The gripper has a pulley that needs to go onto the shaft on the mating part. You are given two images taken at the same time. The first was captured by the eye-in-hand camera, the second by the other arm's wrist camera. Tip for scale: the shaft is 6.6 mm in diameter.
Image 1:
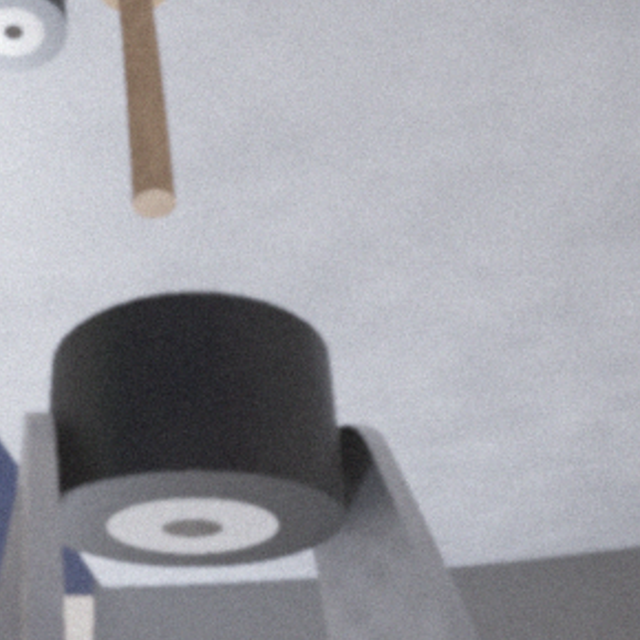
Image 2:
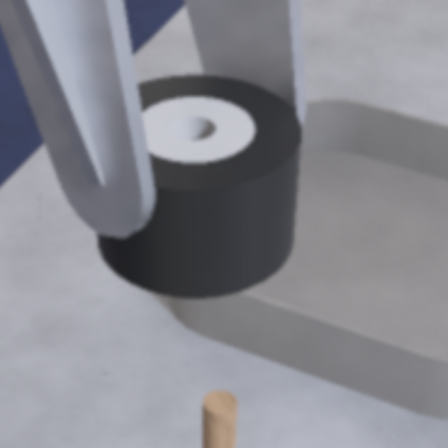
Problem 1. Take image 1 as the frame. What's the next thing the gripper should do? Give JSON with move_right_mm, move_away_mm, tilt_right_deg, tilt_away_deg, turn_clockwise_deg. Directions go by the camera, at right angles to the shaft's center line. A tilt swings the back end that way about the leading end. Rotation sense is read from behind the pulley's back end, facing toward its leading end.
{"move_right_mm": -3.4, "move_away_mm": 7.1, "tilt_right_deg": 2, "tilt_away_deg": 0, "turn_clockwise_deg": 0}
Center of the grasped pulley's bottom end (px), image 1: (190, 365)
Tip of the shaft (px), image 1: (154, 204)
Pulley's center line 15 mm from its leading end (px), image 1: (192, 485)
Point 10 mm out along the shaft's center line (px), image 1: (157, 259)
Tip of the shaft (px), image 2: (220, 402)
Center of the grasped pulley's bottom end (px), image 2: (195, 239)
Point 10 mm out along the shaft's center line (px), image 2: (221, 360)
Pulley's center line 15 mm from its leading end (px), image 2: (194, 158)
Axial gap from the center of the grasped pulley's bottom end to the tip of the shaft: 30.9 mm
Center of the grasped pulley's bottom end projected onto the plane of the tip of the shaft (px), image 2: (194, 379)
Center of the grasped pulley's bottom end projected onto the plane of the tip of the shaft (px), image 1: (175, 170)
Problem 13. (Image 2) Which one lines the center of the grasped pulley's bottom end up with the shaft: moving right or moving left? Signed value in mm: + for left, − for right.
-4.9
